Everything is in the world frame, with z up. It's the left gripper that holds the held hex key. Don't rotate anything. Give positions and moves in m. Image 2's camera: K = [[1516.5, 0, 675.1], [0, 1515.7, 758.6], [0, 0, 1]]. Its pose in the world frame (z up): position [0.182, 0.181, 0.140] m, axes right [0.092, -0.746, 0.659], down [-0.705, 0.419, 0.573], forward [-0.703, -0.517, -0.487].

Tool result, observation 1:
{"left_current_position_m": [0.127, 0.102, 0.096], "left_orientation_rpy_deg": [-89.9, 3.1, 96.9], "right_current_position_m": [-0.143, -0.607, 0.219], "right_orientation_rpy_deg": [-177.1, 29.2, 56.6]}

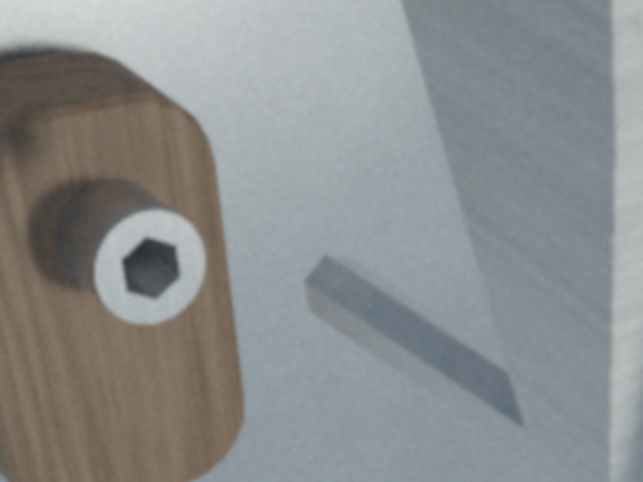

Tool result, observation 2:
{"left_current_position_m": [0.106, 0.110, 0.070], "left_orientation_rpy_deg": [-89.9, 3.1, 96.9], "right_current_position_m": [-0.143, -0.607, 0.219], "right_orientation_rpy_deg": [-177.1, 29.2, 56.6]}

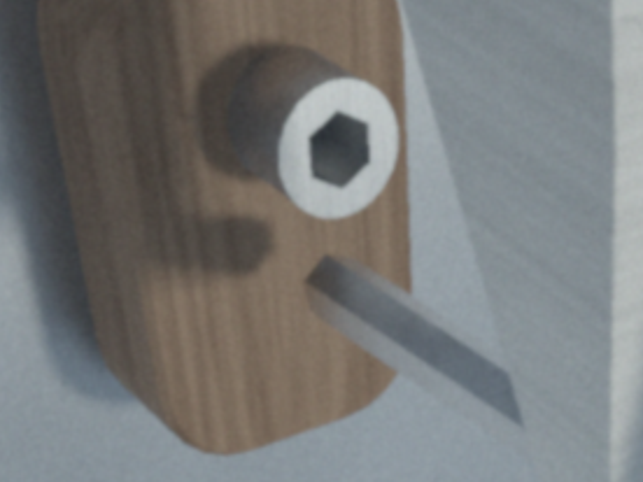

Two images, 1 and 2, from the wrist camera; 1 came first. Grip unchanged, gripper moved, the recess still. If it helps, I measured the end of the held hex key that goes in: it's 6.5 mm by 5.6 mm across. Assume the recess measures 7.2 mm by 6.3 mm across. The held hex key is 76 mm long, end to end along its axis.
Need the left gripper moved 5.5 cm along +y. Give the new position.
[0.106, 0.165, 0.070]
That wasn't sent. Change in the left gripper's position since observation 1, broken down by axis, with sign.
[-0.021, 0.008, -0.026]
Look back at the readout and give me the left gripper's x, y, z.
[0.106, 0.110, 0.070]
